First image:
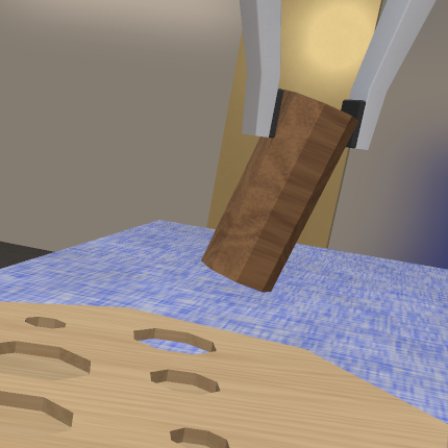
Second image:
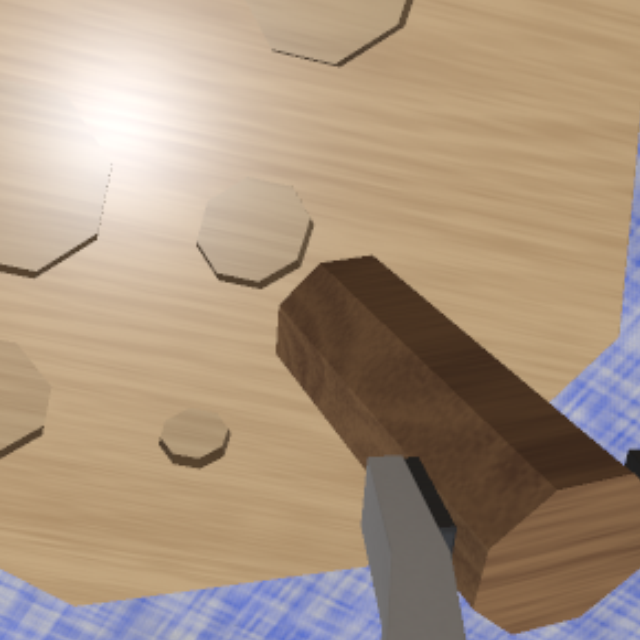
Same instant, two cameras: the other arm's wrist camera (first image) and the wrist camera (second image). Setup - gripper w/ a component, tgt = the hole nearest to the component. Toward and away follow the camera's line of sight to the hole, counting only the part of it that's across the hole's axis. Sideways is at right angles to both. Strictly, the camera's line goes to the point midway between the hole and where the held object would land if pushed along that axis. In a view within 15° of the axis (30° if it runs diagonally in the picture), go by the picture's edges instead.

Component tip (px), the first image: (235, 276)
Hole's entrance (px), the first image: (184, 381)
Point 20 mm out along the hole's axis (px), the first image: (194, 328)
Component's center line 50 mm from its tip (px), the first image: (303, 140)
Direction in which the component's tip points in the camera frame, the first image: [-0.38, 0.88, 0.30]
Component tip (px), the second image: (339, 319)
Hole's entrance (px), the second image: (254, 234)
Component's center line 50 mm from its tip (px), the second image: (508, 495)
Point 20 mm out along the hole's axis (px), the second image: (266, 266)
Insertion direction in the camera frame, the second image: [0.00, -0.46, 0.89]
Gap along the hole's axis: 41 mm
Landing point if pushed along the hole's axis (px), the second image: (300, 245)
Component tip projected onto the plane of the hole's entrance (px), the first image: (214, 385)
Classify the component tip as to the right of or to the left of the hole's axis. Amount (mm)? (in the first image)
Right, 11 mm
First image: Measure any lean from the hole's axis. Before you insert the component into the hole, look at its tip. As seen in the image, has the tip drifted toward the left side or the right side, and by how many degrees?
The left side, 15 degrees
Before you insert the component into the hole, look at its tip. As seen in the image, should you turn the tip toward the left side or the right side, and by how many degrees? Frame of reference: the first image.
The right side, 15 degrees
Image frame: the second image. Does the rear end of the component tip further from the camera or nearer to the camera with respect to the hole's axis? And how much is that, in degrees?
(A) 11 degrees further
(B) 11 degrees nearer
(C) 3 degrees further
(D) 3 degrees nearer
A
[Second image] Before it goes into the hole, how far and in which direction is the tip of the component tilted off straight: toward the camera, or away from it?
11° toward the camera
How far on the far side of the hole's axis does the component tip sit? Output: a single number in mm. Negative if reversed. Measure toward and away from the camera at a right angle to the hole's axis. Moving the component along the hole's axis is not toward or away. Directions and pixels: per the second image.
7
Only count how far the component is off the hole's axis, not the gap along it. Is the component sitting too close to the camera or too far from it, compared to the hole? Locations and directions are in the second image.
Too far
